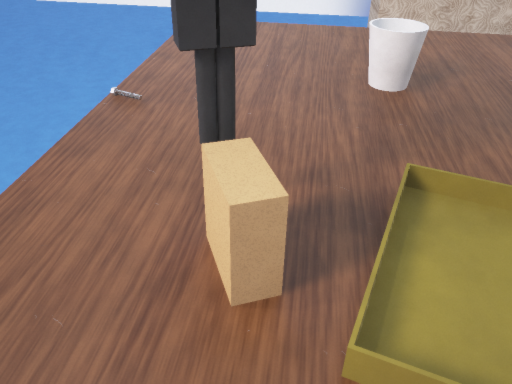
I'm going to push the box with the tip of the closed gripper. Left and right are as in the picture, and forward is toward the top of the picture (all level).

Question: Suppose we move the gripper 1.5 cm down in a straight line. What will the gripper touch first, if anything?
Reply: Nothing
